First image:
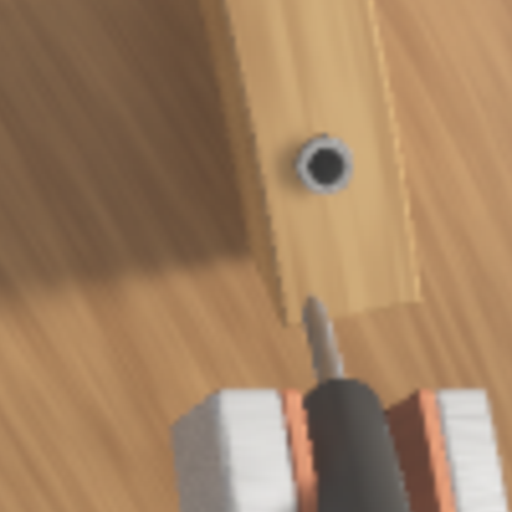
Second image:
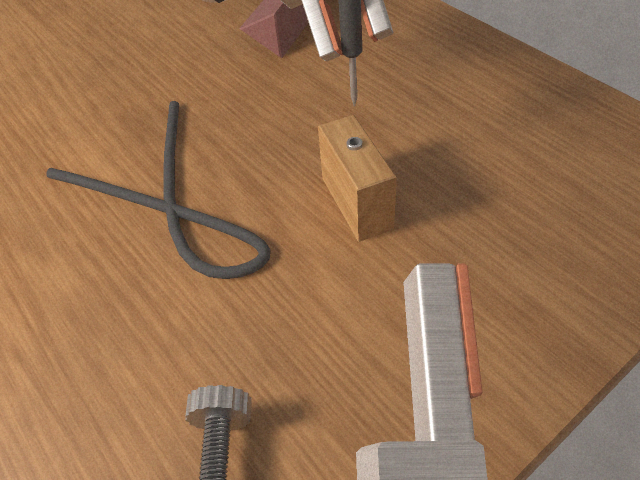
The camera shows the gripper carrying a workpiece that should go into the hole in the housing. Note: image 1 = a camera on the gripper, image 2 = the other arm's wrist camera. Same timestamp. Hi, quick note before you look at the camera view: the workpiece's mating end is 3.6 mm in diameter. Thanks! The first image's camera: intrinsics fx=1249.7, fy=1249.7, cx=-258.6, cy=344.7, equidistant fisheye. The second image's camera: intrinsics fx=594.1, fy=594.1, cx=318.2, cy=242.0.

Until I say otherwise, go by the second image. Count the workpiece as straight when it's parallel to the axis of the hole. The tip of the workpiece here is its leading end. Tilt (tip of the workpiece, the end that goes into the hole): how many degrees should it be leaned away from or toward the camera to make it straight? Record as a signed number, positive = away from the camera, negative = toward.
11.3°

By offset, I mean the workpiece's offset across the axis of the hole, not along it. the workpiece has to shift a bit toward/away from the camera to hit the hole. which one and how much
toward, 16.3 mm

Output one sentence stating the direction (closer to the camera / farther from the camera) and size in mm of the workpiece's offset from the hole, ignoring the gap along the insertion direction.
The workpiece is 16.3 mm farther from the camera.
